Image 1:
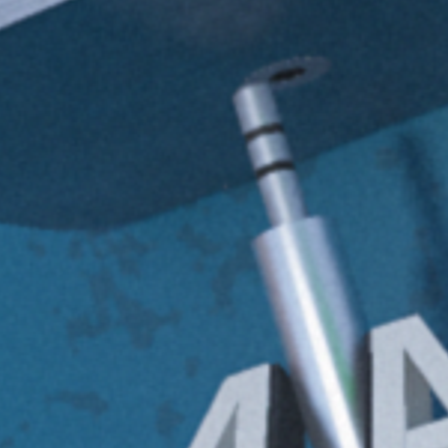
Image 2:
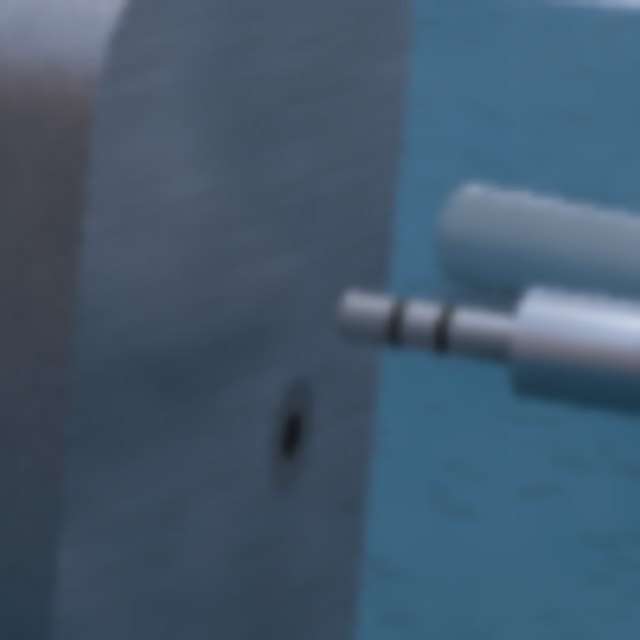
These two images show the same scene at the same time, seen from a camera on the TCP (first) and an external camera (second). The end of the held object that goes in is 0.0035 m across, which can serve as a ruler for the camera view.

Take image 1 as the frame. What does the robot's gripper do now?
Shift the held object 3.6 mm right and 8.7 mm to the far side. Then guide it straight in.
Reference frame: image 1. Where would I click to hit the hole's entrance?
(287, 74)
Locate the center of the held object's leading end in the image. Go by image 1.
(250, 87)
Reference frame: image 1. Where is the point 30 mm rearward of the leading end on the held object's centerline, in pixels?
(346, 404)
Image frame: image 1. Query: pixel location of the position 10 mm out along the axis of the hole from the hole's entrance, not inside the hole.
(314, 172)
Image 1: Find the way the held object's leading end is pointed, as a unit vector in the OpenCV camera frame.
[-0.30, -0.93, 0.23]
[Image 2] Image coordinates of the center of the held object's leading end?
(340, 314)
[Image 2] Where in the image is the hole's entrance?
(291, 435)
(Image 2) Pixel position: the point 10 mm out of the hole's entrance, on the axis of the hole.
(420, 457)
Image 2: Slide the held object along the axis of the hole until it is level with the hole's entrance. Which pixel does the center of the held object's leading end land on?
(302, 308)
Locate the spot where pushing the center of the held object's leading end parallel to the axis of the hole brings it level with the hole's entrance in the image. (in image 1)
(242, 57)
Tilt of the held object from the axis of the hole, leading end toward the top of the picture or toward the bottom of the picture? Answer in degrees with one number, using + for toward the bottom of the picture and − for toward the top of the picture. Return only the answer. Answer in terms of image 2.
0
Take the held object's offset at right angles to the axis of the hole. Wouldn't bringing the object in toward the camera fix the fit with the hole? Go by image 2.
No
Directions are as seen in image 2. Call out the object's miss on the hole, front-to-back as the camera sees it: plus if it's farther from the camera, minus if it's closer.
-2.2 mm
